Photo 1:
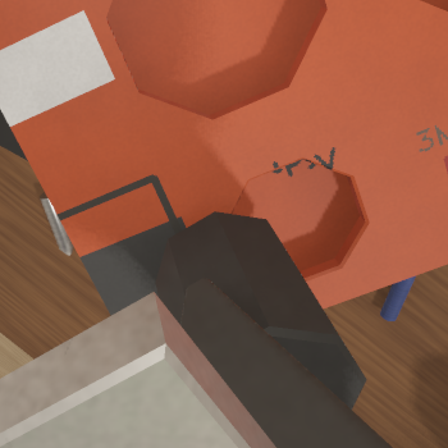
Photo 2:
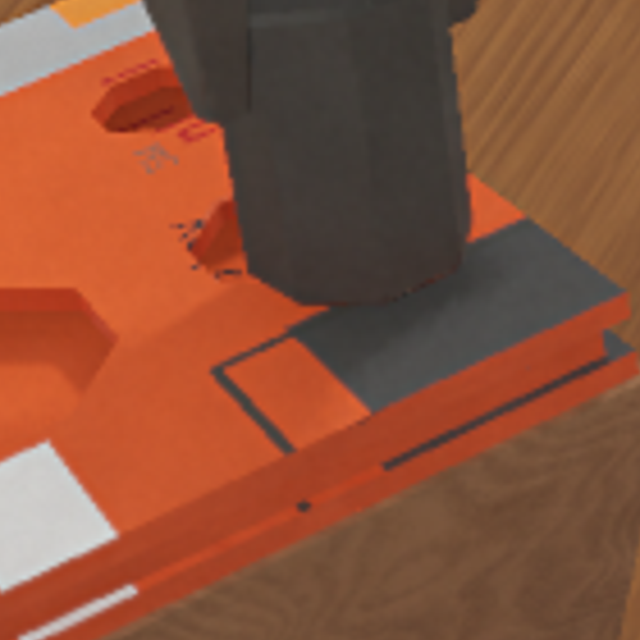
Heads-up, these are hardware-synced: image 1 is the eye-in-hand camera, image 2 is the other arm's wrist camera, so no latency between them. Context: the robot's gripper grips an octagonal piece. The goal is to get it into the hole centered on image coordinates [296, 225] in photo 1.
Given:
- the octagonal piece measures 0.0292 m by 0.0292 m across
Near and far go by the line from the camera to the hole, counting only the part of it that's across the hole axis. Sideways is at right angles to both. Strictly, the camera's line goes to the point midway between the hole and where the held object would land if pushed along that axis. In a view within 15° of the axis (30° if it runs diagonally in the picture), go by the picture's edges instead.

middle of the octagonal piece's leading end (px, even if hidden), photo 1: (221, 267)
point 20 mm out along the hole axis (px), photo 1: (326, 269)
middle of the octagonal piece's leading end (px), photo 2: (362, 254)
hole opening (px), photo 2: (296, 222)
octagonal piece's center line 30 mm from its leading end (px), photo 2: (330, 46)
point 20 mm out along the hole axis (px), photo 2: (264, 98)
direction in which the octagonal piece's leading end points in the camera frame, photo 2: [0.15, 0.79, 0.59]
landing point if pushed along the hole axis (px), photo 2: (366, 272)
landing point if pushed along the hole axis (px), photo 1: (219, 260)
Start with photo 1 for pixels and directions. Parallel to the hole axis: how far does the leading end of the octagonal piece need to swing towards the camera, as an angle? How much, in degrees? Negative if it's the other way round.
-5
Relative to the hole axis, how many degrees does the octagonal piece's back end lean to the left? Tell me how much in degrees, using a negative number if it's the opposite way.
-1
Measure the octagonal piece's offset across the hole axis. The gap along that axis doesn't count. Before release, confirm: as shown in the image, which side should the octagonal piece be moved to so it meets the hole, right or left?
Right
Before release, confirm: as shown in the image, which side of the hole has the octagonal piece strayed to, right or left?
Left
